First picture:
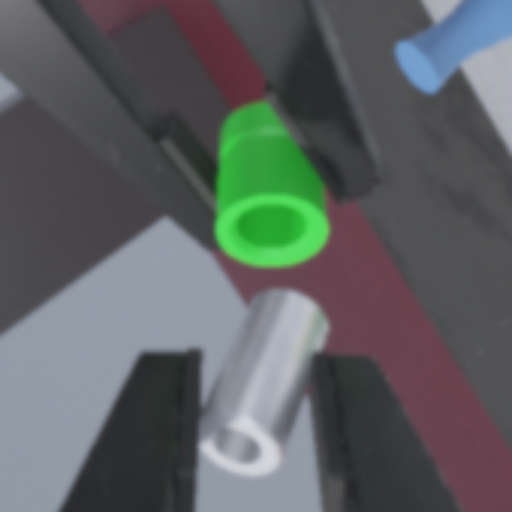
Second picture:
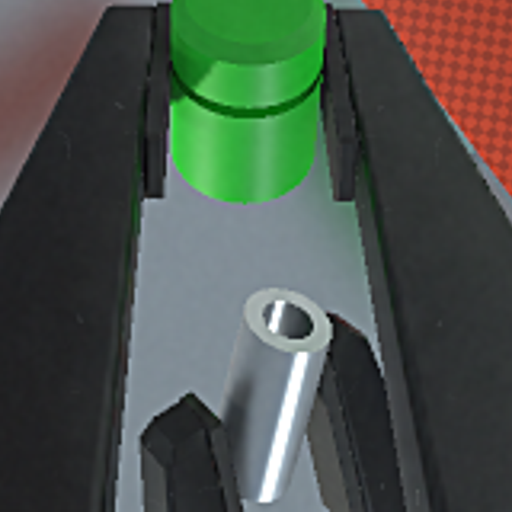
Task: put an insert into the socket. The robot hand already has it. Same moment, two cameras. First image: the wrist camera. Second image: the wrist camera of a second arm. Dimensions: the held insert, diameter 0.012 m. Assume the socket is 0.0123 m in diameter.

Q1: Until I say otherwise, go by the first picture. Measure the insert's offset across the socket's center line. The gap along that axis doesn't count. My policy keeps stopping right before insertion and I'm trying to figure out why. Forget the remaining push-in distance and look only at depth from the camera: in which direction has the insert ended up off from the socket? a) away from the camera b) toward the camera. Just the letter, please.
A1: b

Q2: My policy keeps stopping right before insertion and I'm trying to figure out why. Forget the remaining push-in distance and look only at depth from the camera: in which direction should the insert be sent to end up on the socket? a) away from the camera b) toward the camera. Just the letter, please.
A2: a

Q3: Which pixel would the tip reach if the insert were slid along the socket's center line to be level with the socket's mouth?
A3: (284, 193)

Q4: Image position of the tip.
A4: (288, 319)

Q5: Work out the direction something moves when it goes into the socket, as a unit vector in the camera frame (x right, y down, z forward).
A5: [0.01, -0.70, 0.72]

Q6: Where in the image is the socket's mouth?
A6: (271, 231)

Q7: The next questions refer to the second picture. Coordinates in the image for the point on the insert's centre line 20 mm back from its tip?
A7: (254, 446)

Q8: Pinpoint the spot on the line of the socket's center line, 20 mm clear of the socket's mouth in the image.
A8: (238, 248)

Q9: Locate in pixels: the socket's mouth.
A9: (242, 143)

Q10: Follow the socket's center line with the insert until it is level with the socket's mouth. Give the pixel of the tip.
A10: (297, 191)

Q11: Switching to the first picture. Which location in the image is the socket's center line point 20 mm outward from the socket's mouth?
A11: (273, 331)

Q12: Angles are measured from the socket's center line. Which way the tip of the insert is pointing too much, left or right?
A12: It points too much to the right.

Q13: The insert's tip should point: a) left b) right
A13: a

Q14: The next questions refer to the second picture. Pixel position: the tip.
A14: (288, 319)

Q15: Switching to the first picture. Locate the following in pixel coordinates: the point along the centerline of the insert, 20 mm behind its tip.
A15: (244, 427)

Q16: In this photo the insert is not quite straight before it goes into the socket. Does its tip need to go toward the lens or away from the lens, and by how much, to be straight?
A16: Toward the lens, 9°

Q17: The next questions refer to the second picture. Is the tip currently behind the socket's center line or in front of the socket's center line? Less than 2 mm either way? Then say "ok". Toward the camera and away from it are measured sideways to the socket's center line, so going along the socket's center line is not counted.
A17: in front

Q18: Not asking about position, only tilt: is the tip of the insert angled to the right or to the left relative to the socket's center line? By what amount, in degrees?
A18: right, 10°

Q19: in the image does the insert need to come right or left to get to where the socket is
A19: left

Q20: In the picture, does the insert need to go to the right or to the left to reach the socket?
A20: It needs to go to the left.
